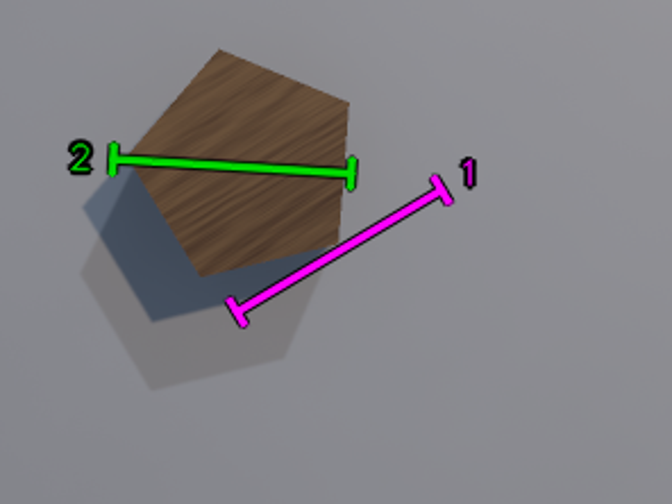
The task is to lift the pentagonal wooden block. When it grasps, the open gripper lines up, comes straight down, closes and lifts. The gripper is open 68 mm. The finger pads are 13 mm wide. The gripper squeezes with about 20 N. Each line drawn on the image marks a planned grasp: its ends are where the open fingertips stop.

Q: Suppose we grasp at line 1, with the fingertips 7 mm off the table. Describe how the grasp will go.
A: It slips out as the fingers close.
